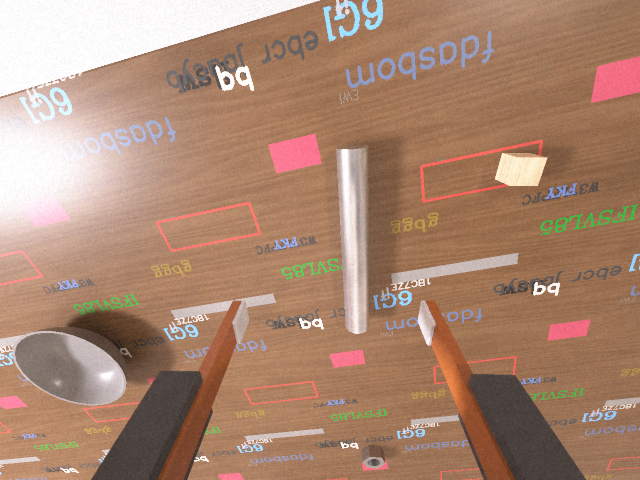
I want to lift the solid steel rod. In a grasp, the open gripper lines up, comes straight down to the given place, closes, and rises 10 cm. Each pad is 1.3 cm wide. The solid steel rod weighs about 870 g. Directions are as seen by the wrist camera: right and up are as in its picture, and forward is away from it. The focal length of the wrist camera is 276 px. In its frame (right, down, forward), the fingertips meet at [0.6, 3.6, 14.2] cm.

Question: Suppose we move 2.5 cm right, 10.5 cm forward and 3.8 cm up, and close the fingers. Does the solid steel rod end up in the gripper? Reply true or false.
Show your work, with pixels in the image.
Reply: Open fingertips: [305, 238] and [404, 237]
Their height above the table: 3.2 cm
Way in: clear.
Between the pads: nothing. They close 0.5 cm short of it.
Answer: false
